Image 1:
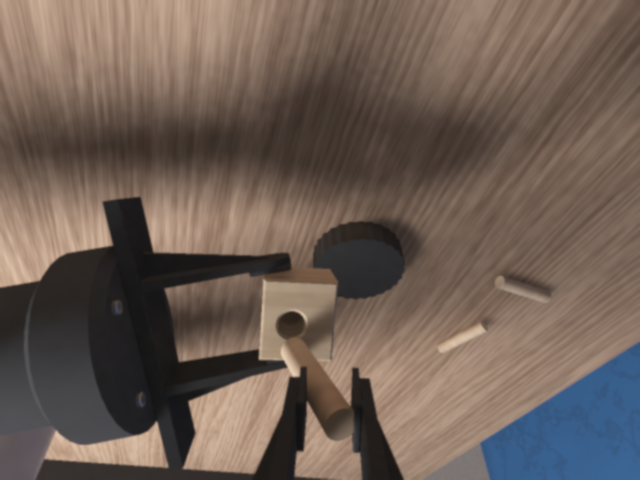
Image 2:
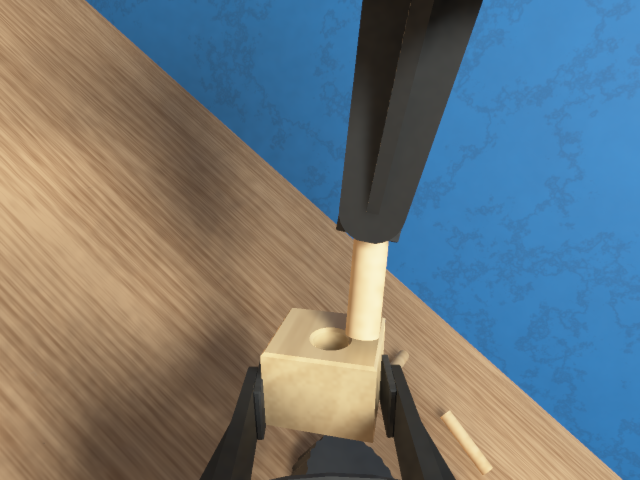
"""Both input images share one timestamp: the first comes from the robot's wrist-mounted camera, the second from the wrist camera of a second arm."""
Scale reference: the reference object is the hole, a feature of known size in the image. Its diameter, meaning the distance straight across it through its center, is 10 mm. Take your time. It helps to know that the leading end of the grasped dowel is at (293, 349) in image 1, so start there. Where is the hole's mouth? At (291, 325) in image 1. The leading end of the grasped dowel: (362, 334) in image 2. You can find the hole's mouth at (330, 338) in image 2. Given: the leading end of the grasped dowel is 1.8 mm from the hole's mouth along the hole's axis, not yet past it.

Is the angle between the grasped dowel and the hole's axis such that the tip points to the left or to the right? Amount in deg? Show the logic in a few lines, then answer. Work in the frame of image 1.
Tip at (293, 349)
30 mm back along its center line: (321, 393)
If it were straight, that would be at (298, 392)
The difference has a component of 22.8 px to the right
At about 3.44 px/mm, that's 22.8 / 3.44 = 6.6 mm
Its back end leans asin(6.6 / 30) = 13° that way, so its tip points to the left
=> 13° left
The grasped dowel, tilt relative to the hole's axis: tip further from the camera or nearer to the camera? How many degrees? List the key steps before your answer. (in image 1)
Tip at (293, 349)
30 mm back along its center line: (321, 393)
If it were straight, that would be at (298, 392)
The difference has a component of 7.0 px further from the camera
At about 3.17 px/mm, that's 7.0 / 3.17 = 2.2 mm
Its back end leans asin(2.2 / 30) = 4° that way, so its tip points nearer to the camera
=> 4° nearer
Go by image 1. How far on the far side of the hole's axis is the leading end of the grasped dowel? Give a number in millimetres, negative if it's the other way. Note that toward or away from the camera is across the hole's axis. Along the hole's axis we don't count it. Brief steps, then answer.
Image 1: tip at (293, 349), hole at (291, 325)
Image 2: tip at (362, 334), hole at (330, 338)
Let g be the gap along the axis, d the offset away from image 1's camera, and s the offset to the right in image 1
s ≈ -0.6 mm
In image 1 it looks 8.7 mm out along the axis: 0.35 g + 0.94 d + 0.01 s = 8.7
In image 2 it looks 1.1 mm out along the axis: 0.85 g - 0.01 d + 0.53 s = 1.1
Solving: g = 1.8 mm, d = 8.6 mm
=> 8.6
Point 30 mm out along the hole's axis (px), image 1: (296, 361)
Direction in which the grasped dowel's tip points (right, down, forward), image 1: [-0.34, -0.20, 0.92]
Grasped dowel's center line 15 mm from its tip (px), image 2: (367, 280)
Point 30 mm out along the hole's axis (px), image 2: (331, 235)
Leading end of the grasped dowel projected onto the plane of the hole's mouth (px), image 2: (362, 340)
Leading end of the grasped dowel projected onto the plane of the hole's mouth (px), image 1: (293, 347)
